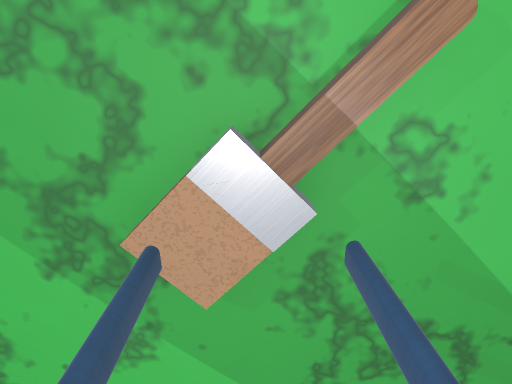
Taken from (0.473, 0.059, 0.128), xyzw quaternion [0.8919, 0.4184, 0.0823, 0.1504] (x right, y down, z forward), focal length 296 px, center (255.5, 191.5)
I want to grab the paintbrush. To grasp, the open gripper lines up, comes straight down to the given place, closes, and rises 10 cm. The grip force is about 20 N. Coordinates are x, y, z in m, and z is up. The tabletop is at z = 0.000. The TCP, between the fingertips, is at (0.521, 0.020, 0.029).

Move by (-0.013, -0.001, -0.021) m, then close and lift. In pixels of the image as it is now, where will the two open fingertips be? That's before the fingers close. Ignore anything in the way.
(150, 214) and (311, 210)

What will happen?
A finger hits the paintbrush on the way in.
